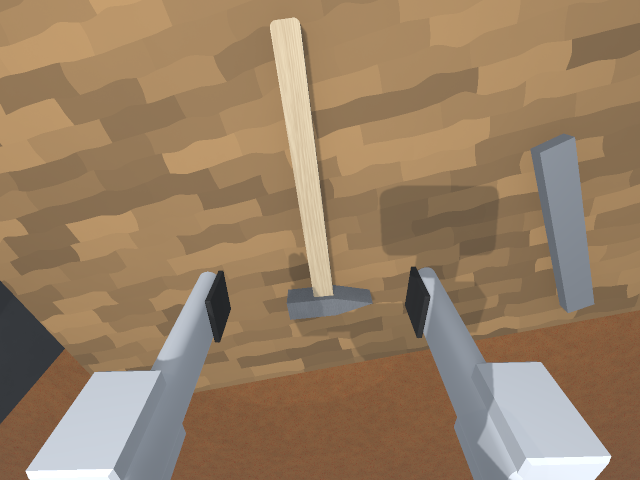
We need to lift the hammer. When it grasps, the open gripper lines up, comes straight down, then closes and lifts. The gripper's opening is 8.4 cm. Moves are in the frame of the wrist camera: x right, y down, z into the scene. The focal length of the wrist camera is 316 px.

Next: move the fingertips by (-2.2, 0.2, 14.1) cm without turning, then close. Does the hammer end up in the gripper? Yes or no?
Yes

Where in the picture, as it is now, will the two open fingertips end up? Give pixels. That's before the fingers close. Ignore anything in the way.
(248, 268) and (340, 266)

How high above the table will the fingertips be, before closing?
0.5 cm

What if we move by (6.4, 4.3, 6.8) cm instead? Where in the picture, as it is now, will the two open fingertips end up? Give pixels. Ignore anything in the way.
(350, 337) and (473, 334)

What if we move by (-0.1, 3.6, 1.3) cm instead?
(232, 356) and (397, 353)
